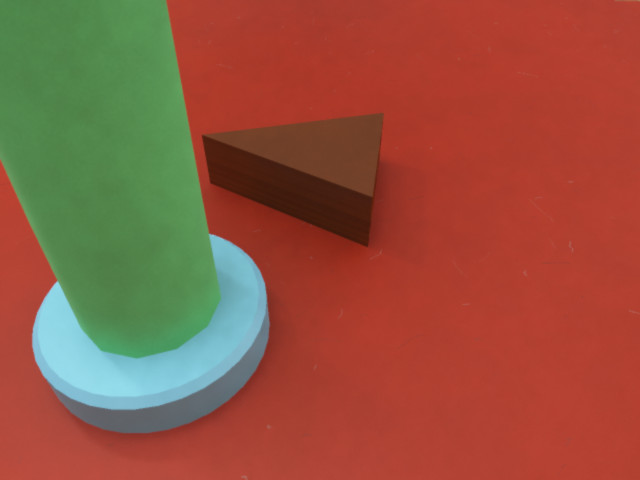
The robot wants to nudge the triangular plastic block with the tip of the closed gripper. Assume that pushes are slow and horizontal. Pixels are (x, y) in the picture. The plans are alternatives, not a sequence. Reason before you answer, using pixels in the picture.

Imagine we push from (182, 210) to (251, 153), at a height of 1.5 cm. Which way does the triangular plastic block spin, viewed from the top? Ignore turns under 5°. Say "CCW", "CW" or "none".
Center of mass: (318, 170)
Looking along the push, its line passes 4.0 cm left of the center of mass.
Pushing on the left turns it clockwise.
Answer: CW

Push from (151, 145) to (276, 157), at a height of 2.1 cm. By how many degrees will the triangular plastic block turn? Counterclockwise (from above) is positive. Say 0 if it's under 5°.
Center of mass: (318, 170)
Looking along the push, its line passes 0.1 cm left of the center of mass.
That leaves almost no lever to turn it.
Answer: 0
